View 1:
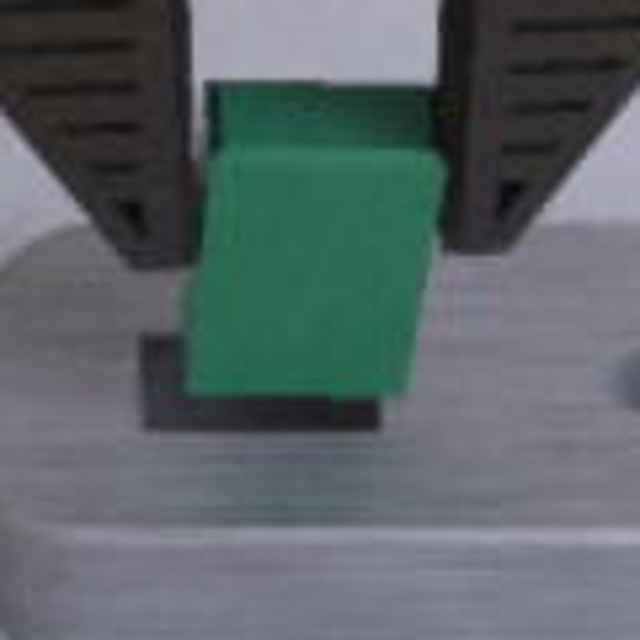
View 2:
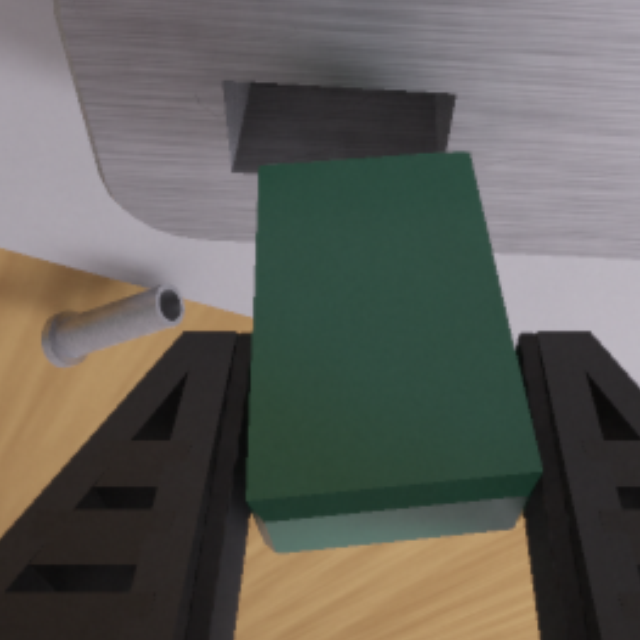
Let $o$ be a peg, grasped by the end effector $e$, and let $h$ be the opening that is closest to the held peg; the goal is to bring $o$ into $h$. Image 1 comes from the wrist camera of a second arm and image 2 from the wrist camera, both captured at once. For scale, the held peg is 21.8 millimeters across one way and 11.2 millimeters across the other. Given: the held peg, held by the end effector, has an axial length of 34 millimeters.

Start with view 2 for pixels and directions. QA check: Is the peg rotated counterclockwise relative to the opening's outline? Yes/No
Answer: Yes
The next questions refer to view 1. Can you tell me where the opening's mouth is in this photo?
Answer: (259, 381)
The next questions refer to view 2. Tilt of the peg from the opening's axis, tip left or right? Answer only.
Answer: Left
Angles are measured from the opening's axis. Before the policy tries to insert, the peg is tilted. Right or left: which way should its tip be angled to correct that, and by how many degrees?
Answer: Right, 6 degrees
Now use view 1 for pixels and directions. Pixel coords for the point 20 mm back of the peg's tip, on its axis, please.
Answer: (311, 220)
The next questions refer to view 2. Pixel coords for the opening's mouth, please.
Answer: (338, 135)
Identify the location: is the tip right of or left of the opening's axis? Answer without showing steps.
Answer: Right
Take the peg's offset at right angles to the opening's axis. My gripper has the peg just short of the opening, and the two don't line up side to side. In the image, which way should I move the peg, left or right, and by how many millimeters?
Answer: Left, 3.3 mm
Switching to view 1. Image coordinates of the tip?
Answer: (291, 361)
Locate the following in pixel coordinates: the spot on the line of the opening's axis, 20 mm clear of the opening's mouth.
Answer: (257, 235)
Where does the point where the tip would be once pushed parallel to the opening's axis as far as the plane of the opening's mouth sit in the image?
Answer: (291, 397)
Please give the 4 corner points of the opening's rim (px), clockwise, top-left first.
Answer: (139, 333), (380, 333), (382, 432), (135, 432)
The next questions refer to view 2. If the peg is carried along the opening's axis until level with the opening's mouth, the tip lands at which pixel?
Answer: (366, 150)
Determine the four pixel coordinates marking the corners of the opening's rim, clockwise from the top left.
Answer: (222, 80), (456, 93), (440, 183), (231, 172)
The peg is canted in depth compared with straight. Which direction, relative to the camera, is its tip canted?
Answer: Toward the camera
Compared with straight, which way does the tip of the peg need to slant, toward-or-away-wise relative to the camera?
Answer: Away from the camera
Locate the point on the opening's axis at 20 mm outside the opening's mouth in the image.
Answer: (327, 285)
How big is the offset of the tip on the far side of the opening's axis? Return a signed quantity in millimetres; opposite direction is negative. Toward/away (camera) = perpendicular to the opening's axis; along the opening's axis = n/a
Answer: 2.3
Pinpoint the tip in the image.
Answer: (365, 183)
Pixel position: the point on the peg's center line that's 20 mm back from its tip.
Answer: (381, 356)
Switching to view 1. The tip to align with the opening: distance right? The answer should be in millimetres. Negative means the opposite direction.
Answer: -3.3
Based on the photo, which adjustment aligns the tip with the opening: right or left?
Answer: Left
